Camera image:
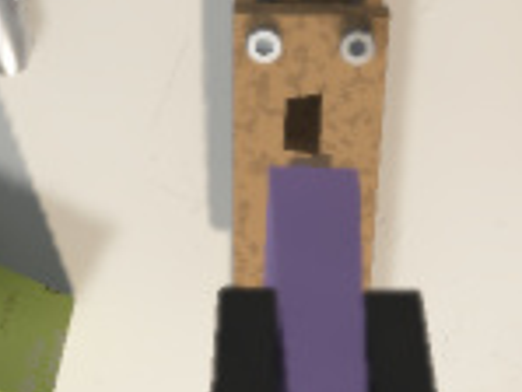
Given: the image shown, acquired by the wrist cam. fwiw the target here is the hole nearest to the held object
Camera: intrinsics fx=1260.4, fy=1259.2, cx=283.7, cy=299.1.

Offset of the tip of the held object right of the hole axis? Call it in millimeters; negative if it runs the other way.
0.4

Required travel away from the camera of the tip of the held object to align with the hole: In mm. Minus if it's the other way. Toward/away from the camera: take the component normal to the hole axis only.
3.3

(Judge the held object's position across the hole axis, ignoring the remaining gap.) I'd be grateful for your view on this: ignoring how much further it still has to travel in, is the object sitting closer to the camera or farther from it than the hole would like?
closer

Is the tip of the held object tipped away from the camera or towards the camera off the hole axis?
away

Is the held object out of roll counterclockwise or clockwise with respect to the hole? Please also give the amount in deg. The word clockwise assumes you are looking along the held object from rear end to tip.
1.6° clockwise

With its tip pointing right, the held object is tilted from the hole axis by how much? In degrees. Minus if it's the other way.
-0.5

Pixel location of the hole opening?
(303,124)

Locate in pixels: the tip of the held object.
(307,187)

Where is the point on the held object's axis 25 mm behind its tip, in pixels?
(312,254)

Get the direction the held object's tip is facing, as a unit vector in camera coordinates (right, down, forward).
[-0.01, -0.47, 0.88]

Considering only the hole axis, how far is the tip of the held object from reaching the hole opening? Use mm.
29.1 mm

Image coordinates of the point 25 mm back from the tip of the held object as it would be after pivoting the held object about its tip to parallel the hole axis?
(311,272)

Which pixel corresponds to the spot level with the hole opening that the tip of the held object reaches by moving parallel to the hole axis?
(304,108)
